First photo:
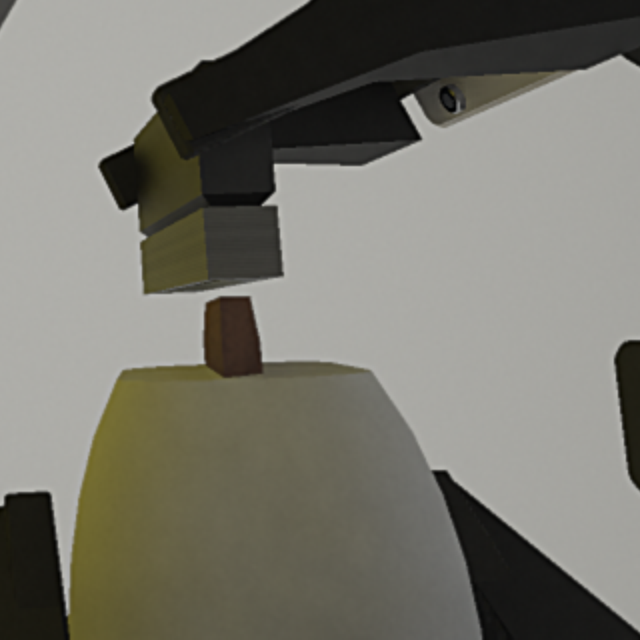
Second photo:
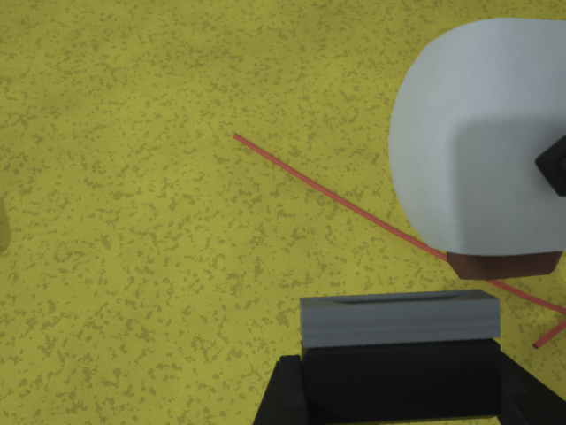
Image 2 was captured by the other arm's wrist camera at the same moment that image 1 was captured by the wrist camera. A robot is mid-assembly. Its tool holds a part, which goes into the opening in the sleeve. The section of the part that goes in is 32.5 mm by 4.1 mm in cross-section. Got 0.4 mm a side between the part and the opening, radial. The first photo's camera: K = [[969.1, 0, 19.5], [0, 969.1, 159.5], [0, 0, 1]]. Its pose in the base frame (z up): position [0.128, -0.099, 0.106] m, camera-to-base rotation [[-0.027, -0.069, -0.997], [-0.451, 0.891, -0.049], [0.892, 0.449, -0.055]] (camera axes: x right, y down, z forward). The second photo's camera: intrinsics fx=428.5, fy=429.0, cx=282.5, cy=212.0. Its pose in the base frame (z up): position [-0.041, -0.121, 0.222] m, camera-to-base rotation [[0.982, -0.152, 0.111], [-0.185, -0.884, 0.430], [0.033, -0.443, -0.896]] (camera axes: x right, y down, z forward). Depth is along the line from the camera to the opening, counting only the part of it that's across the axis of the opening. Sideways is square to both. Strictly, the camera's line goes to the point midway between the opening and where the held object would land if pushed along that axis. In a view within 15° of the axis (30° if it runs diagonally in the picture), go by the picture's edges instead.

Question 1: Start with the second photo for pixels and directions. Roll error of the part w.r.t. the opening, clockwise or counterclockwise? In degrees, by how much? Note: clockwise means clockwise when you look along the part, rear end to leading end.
counterclockwise, 10.6°
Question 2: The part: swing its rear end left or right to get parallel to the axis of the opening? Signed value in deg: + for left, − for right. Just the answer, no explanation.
0.0
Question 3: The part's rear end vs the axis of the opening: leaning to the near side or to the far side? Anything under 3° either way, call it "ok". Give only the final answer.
ok
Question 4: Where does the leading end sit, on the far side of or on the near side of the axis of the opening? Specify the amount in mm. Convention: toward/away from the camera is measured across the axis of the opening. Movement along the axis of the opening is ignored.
far side, 16 mm
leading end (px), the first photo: [227, 299]
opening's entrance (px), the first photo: [202, 287]
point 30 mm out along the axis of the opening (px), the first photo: [219, 512]
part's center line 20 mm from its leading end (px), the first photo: [242, 491]
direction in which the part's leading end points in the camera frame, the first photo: [-0.04, -0.98, 0.18]
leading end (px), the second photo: [513, 276]
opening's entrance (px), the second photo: [395, 298]
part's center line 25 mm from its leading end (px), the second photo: [512, 169]
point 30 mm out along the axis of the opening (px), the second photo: [392, 163]
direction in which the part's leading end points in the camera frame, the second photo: [0.04, 1.00, 0.05]
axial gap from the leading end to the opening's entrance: 3 mm
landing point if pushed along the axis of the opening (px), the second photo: [513, 287]
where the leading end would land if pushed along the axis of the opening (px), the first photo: [225, 275]
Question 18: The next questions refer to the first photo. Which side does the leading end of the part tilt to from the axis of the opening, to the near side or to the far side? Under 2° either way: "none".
none
